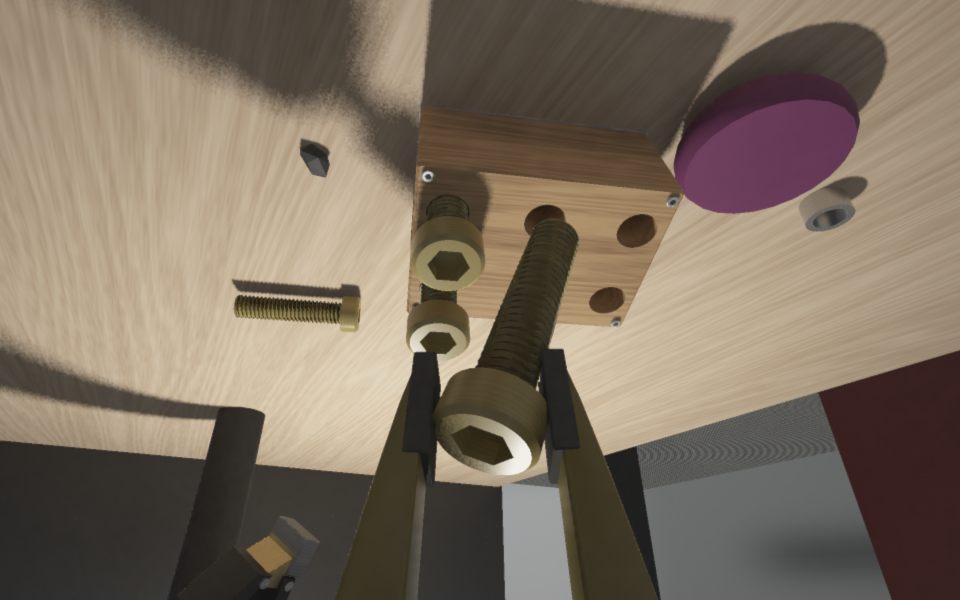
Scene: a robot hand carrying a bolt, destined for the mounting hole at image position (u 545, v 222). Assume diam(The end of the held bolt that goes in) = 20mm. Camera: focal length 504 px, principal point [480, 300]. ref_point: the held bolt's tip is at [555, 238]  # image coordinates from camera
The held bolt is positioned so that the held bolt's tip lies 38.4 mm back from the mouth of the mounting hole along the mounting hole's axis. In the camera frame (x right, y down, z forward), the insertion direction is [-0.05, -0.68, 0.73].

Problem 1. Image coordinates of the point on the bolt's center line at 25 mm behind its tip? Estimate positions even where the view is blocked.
[542, 275]

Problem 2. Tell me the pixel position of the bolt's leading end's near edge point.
[551, 219]

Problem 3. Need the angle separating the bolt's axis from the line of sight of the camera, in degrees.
36

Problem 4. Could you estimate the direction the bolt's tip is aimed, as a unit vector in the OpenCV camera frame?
[0.30, -0.64, 0.70]

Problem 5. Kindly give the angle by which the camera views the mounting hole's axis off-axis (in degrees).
36

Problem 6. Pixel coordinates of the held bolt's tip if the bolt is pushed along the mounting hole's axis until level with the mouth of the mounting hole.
[541, 189]

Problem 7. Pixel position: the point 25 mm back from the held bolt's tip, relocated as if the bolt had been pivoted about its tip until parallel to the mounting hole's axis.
[566, 278]

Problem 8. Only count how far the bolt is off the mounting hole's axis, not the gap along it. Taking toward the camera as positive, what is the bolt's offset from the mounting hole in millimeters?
19 mm

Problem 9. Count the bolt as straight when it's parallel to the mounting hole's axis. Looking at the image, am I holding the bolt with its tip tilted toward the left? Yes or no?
No

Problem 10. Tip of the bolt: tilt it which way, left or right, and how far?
20° to the left

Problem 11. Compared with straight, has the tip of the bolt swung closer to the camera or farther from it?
farther

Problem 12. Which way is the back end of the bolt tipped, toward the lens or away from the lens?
Toward the lens

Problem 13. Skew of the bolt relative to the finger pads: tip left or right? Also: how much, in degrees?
18° right
